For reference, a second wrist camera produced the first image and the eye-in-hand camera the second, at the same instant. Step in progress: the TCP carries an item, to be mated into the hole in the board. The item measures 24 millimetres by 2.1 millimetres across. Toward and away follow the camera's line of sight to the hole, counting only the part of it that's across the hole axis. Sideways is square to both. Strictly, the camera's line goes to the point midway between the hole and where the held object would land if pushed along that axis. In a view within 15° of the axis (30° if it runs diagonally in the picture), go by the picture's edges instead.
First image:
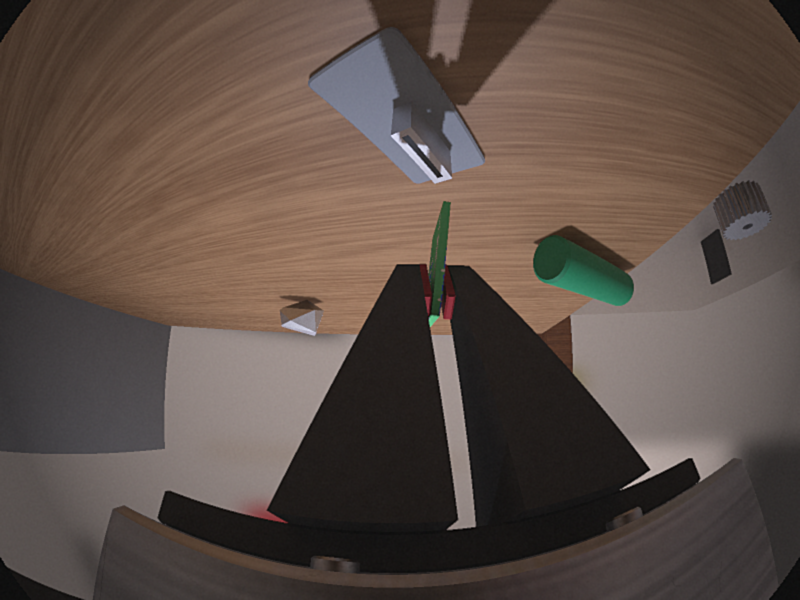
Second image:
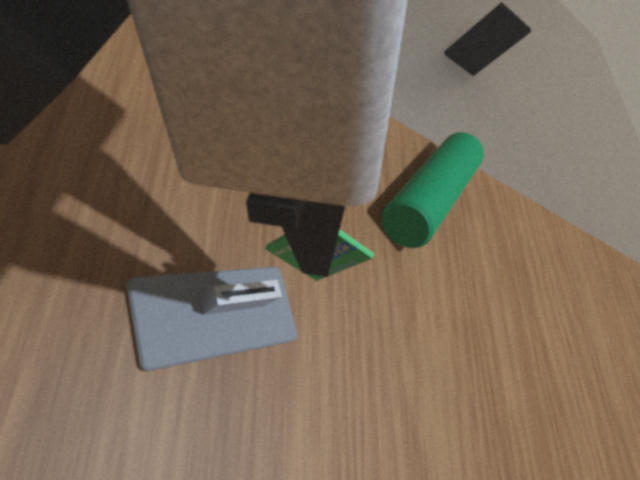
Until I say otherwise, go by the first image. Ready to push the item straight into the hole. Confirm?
No. Tilt the item's rear end 6 degrees to the right, pivoting on its leading end. Turn it 35 degrees anticlockwise, as seen from its rear end. Shift the item 5.0 mm to the left and 3.7 mm toward the viewer. Then slide it straight in.
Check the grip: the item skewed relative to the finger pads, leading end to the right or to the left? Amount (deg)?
8 degrees right
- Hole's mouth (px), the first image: [424, 158]
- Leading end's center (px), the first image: [440, 221]
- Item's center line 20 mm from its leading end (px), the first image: [434, 282]
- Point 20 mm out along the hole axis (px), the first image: [424, 206]
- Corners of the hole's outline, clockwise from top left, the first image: [401, 137], [408, 134], [443, 176], [437, 178]
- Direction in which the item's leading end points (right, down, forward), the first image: [0.14, -0.96, 0.23]
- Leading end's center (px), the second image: [291, 263]
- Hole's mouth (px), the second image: [249, 291]
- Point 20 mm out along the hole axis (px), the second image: [276, 274]
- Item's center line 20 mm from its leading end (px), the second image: [324, 247]
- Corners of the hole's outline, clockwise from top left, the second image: [221, 291], [274, 286], [275, 291], [222, 297]
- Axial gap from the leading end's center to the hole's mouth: 23.2 mm
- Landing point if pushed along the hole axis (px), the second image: [259, 283]
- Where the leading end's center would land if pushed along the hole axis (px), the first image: [439, 165]
